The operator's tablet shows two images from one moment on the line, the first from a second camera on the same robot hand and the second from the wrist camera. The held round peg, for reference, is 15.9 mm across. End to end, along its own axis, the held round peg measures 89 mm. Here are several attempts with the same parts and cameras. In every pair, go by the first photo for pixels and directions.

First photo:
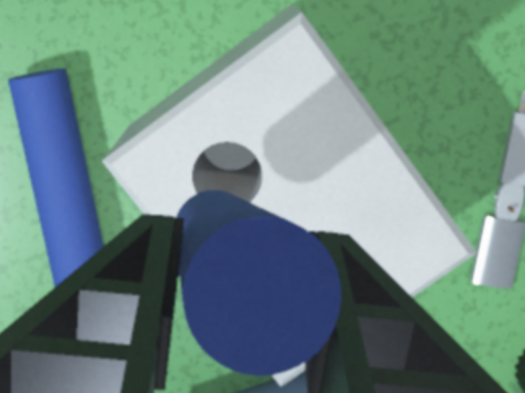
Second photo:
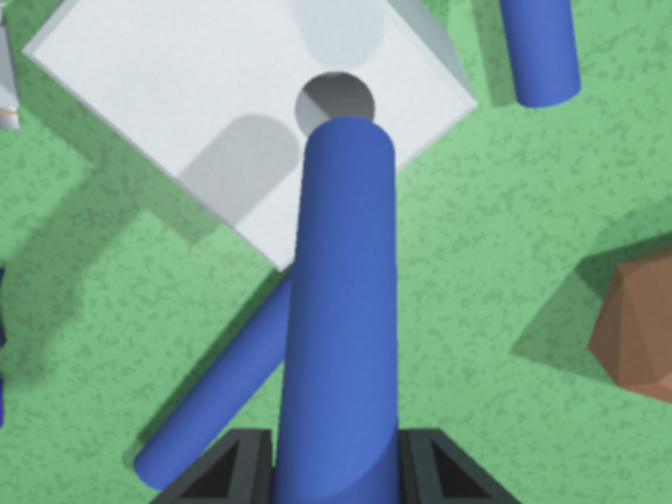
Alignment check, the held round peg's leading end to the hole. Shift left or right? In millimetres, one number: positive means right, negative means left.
1.9

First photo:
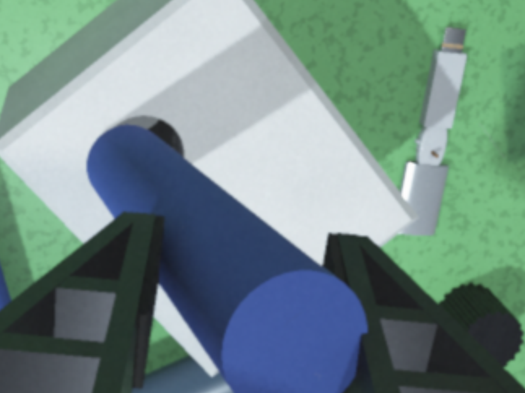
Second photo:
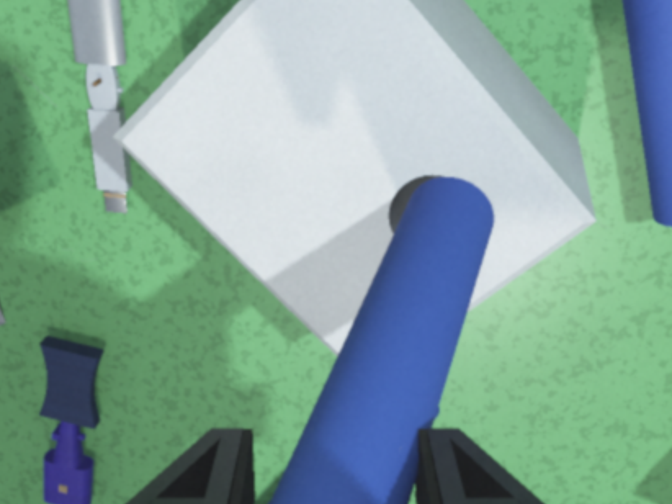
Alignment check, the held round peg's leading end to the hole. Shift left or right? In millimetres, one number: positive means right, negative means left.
3.4

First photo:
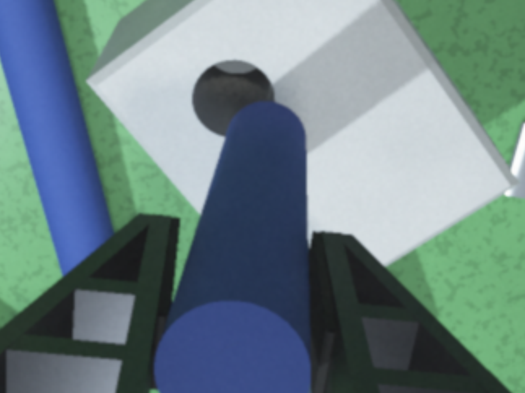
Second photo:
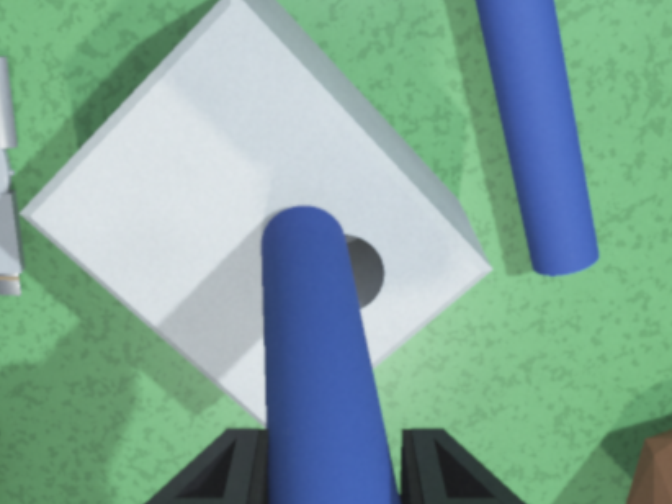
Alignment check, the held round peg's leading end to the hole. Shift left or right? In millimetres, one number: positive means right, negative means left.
-6.6

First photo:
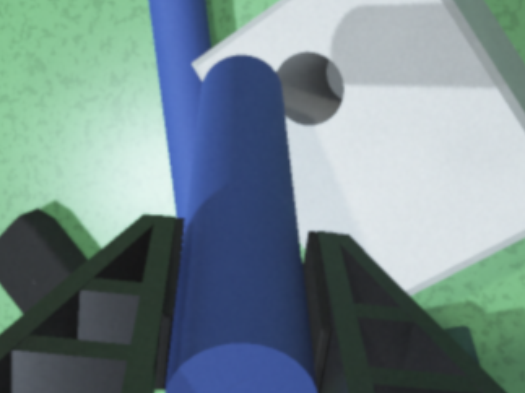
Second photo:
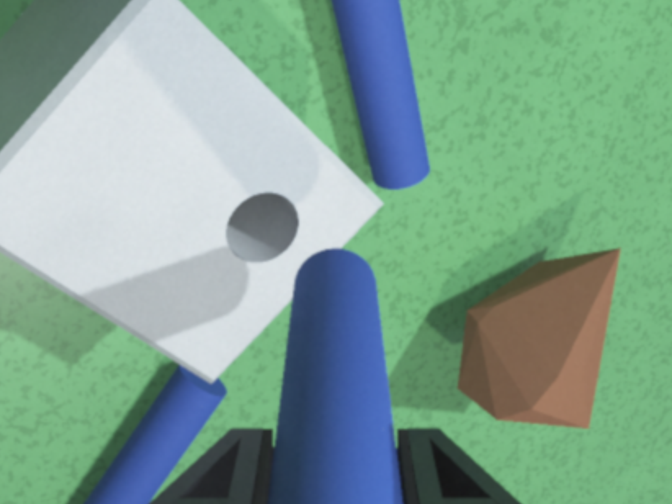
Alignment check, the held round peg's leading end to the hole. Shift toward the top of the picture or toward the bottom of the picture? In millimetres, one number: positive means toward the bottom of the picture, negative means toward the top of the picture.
3.2

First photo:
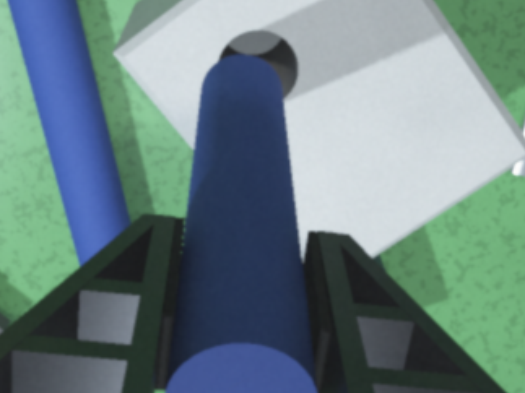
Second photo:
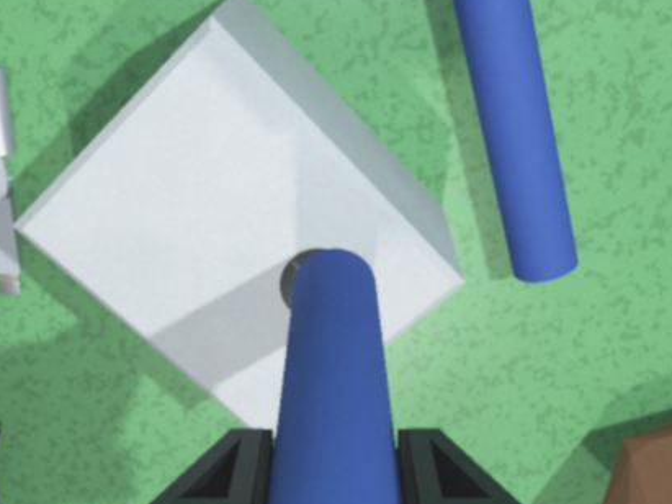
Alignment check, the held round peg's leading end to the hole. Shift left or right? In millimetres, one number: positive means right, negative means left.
3.6
